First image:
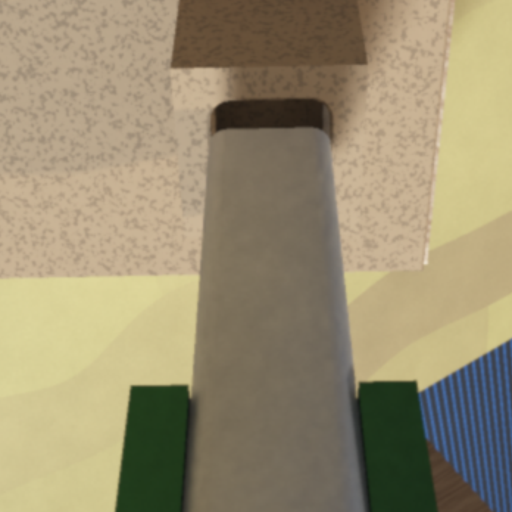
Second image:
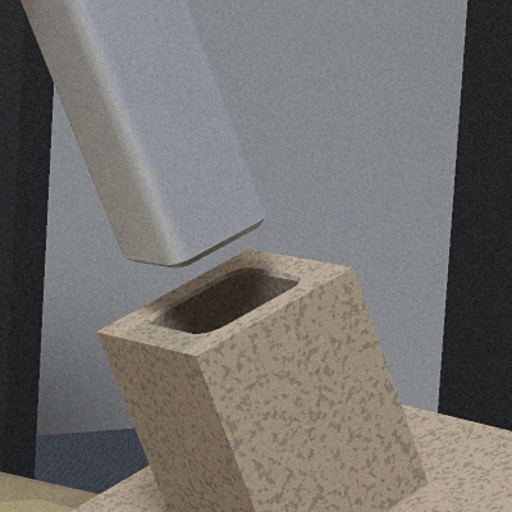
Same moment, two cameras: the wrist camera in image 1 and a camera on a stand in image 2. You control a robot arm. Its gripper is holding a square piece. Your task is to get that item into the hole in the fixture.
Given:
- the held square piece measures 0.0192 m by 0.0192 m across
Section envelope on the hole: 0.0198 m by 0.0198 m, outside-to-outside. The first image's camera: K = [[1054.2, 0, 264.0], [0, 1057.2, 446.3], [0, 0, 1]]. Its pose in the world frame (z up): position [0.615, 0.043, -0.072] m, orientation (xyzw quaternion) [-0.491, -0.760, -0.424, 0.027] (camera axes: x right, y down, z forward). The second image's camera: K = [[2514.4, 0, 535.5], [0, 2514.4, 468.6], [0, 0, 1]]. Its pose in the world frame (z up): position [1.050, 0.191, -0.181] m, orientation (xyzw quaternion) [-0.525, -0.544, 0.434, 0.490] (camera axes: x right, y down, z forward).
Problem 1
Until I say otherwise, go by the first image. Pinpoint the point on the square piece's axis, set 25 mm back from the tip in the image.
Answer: (271, 268)
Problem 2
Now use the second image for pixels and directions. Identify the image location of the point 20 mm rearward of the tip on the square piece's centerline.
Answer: (152, 126)
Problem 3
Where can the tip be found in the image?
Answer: (196, 242)
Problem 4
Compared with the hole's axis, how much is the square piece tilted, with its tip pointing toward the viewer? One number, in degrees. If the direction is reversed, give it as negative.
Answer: 1
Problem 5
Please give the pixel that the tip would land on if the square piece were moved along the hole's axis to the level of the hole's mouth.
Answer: (218, 299)
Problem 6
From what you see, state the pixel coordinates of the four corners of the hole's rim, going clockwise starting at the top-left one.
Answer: (143, 320), (239, 267), (305, 279), (206, 334)
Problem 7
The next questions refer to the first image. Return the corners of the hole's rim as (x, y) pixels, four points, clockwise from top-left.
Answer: (208, 102), (330, 100), (327, 206), (215, 208)
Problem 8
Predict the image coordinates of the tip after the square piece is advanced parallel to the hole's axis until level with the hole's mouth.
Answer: (269, 148)
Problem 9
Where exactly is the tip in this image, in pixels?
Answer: (270, 180)
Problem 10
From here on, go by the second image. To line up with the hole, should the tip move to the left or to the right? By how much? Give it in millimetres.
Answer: right, 1 mm
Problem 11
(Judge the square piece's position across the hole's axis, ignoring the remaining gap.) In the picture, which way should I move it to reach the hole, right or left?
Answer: right
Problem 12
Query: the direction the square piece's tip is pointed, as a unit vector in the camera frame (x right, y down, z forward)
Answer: [0.30, 0.87, 0.39]
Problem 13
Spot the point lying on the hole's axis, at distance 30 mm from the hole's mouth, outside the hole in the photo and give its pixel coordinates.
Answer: (159, 128)
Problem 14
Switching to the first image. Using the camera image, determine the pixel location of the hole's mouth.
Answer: (270, 156)
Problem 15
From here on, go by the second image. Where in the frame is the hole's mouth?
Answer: (223, 299)
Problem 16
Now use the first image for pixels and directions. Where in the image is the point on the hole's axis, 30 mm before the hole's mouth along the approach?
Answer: (272, 258)
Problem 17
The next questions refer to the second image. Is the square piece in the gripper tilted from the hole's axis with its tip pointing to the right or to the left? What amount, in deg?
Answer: right, 1°
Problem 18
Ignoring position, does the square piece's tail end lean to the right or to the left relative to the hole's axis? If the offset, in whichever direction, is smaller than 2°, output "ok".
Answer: ok
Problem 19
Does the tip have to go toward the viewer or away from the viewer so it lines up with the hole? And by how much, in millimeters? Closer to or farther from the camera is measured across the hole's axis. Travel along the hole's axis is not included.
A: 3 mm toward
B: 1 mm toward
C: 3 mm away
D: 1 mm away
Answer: B
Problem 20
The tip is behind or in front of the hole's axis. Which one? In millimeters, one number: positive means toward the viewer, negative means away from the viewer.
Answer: -1
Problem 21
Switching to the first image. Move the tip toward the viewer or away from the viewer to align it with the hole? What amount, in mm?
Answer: away, 1 mm
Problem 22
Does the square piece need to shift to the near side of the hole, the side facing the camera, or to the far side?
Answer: far
